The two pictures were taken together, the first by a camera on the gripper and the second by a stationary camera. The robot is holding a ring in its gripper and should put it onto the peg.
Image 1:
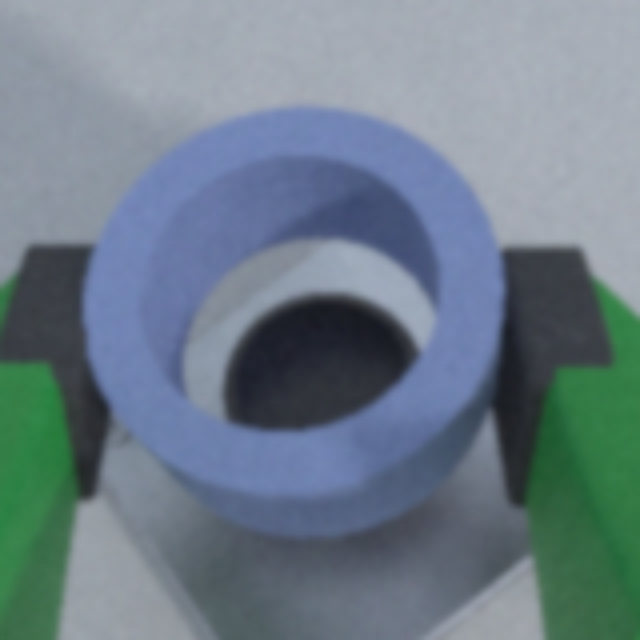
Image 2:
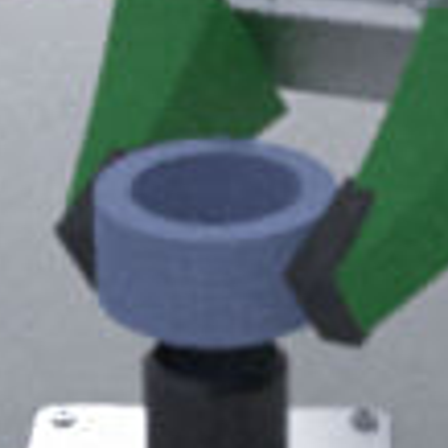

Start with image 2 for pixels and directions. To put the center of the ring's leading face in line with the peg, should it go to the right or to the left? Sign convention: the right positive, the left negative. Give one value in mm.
-1
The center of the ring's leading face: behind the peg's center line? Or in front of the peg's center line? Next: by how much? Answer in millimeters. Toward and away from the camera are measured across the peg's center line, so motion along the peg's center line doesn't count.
1 mm behind
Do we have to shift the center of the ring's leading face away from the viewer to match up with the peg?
No
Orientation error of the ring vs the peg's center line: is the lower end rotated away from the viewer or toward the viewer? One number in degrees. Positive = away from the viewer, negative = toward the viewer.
0.1
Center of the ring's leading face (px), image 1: [311, 356]
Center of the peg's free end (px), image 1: [321, 380]
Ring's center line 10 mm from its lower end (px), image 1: [299, 323]
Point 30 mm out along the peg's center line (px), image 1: [288, 280]
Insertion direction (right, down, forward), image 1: [0.16, 0.37, 0.91]
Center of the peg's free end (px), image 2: [215, 351]
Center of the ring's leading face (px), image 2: [217, 290]
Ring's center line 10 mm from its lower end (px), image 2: [216, 237]
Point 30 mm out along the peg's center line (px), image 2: [212, 193]
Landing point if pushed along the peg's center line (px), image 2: [218, 349]
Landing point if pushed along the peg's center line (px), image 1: [322, 388]
